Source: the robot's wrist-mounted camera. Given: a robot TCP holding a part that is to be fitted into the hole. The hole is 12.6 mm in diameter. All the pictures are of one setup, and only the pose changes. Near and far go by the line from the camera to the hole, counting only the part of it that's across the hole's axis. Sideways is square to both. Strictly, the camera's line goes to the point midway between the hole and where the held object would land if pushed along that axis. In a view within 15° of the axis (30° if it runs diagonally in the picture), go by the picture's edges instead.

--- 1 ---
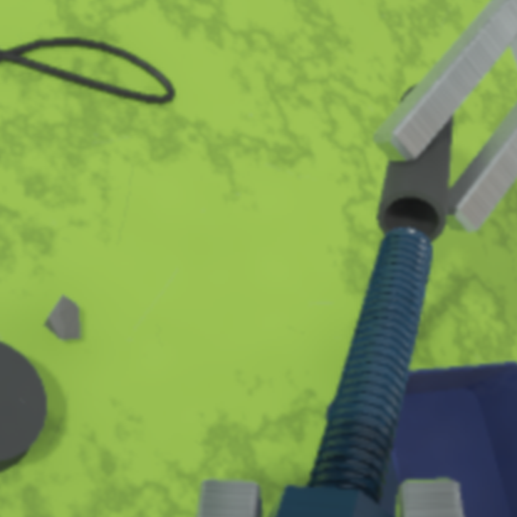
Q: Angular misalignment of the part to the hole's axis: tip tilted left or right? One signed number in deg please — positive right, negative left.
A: 4
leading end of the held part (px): [407, 247]
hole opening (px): [411, 219]
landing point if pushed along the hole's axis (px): [411, 219]
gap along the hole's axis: 10.4 mm

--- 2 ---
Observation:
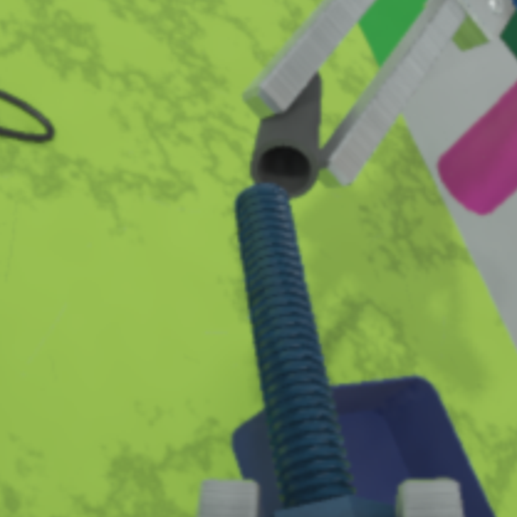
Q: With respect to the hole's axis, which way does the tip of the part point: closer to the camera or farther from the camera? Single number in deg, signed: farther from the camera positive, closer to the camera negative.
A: -15
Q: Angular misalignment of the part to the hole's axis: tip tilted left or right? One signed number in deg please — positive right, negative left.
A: -14
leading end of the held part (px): [261, 201]
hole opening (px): [284, 170]
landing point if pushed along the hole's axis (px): [268, 160]
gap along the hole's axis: 18.5 mm

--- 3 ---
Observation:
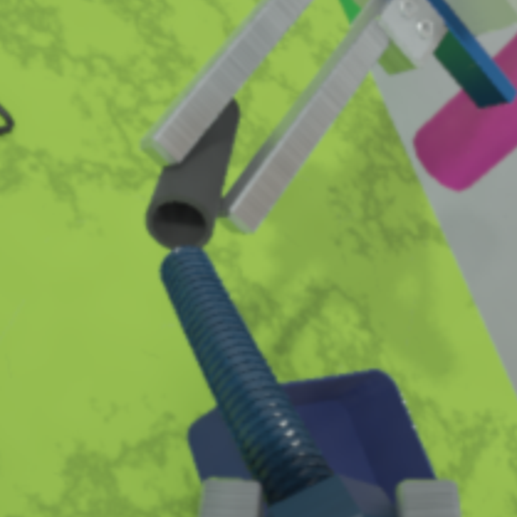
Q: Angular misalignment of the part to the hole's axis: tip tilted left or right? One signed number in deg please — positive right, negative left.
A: -24
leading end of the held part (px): [184, 266]
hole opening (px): [179, 224]
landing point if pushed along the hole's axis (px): [191, 238]
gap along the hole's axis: 10.1 mm

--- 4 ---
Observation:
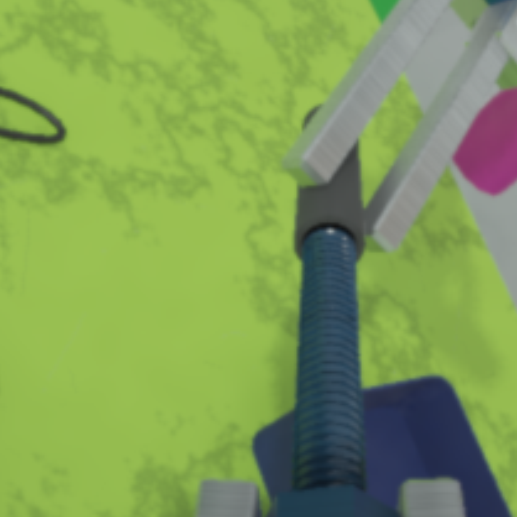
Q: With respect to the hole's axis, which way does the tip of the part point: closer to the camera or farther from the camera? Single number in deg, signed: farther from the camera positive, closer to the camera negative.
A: 0
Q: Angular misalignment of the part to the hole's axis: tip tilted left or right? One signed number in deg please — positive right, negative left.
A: 0
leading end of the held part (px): [329, 249]
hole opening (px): [329, 245]
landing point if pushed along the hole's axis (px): [329, 245]
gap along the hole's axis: 1.5 mm

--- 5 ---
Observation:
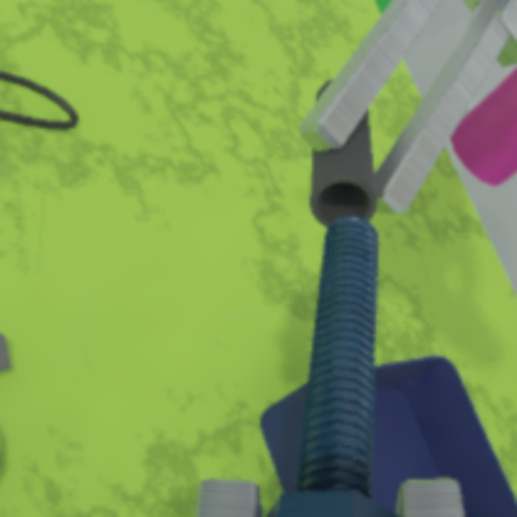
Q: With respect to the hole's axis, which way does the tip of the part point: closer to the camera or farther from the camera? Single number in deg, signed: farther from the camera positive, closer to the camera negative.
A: -3
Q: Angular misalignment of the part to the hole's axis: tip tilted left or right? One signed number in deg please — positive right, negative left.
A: 4
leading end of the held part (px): [351, 236]
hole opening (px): [343, 204]
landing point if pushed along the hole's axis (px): [350, 194]
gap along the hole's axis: 16.4 mm

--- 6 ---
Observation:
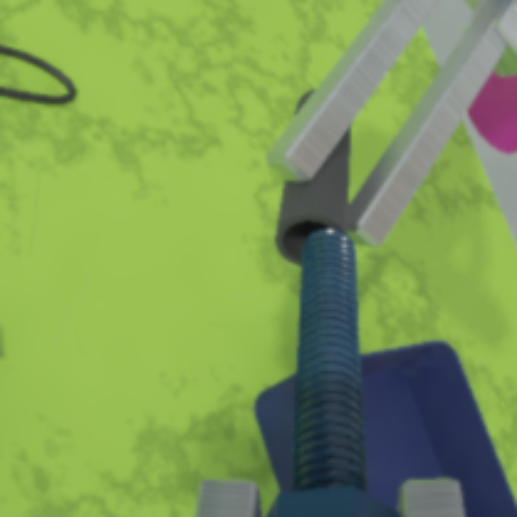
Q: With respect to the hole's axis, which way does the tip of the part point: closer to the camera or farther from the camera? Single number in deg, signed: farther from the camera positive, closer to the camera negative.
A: 5
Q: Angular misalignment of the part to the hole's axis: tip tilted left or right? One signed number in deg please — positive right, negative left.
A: -2
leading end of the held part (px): [329, 249]
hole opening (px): [310, 242]
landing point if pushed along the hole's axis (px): [329, 243]
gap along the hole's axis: 2.0 mm

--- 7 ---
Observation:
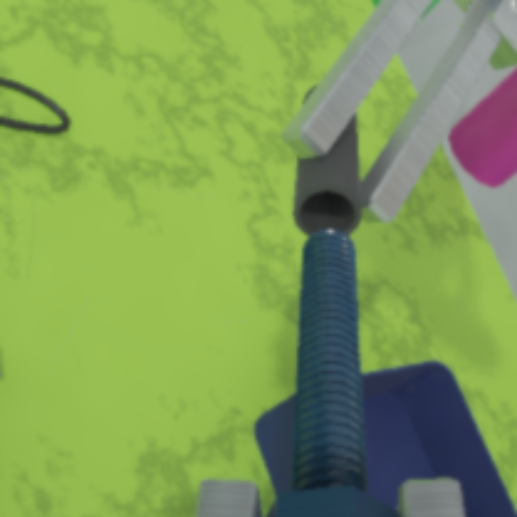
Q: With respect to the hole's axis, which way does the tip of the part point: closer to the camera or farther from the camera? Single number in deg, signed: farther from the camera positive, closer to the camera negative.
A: 0
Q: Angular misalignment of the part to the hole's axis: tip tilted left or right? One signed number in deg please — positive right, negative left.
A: 0
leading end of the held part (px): [329, 249]
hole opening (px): [327, 213]
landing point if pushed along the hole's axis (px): [329, 221]
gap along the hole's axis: 10.4 mm

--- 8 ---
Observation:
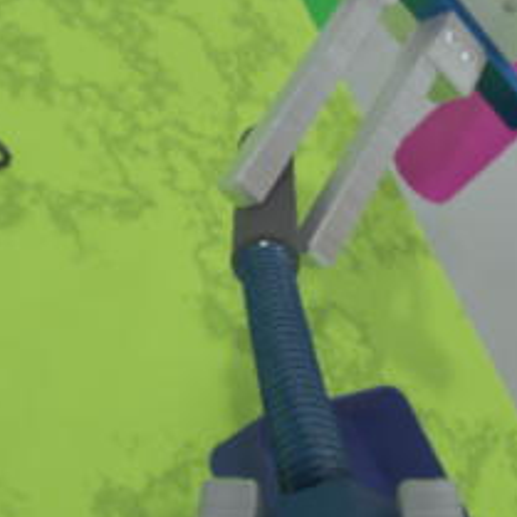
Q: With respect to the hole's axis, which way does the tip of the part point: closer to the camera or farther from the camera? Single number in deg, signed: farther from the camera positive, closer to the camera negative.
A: 2
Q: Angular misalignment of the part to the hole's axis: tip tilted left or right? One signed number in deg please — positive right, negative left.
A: -7
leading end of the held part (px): [265, 262]
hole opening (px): [265, 263]
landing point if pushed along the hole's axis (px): [265, 252]
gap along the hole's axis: 3.4 mm
